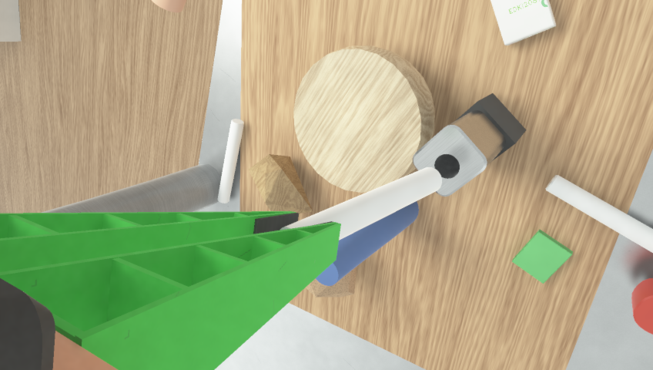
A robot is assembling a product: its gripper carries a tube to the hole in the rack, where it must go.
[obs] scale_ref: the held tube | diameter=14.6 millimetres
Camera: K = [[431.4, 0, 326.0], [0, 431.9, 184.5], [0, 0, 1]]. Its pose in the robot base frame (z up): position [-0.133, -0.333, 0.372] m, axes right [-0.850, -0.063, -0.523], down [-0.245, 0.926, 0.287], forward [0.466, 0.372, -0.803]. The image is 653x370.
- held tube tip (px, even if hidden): [431, 179]
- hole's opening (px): [446, 166]
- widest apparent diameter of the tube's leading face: 23 px
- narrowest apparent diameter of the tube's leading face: 19 px
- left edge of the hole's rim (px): [434, 164]
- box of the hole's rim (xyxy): [434, 153, 459, 178]
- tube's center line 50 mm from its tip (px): [379, 203]
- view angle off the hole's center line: 22°
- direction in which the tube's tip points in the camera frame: [0.68, -0.25, 0.69]
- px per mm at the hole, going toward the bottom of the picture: 1.5
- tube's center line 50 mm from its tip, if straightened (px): [397, 207]
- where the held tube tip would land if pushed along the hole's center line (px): [446, 166]

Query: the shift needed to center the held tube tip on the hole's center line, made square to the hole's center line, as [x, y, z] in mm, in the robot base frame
[-0.3, -0.1, 0.0]

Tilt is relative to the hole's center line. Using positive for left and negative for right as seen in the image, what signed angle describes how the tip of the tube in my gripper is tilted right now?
-12°

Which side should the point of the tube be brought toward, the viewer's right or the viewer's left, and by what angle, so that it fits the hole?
The viewer's left, 12°

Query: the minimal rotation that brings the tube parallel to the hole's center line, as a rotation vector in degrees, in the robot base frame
[1, -12, 0]

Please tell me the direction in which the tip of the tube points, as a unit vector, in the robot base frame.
[-0.20, -0.02, -0.98]

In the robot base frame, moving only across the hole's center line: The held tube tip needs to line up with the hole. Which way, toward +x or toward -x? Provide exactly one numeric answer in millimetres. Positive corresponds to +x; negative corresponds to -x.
-0.3
